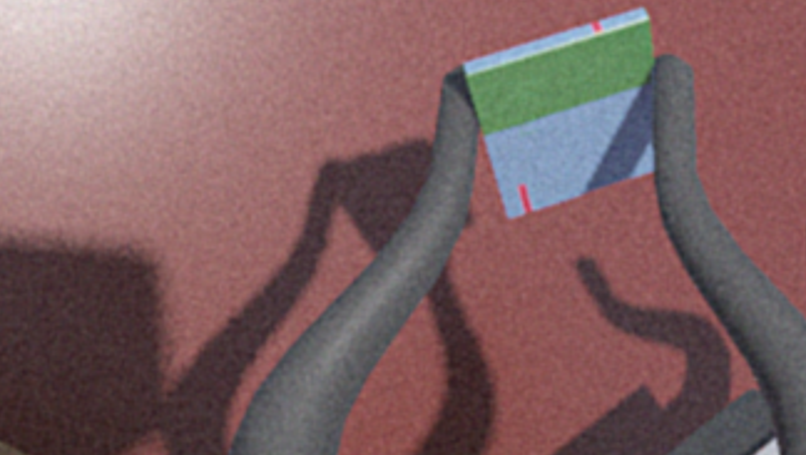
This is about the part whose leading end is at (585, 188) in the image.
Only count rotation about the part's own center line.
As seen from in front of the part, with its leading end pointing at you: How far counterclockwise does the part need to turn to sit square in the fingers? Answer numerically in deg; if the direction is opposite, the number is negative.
20
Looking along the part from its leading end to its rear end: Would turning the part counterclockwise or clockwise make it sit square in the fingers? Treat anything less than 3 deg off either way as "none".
Counterclockwise
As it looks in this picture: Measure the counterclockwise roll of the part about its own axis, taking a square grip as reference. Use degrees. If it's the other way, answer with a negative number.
20
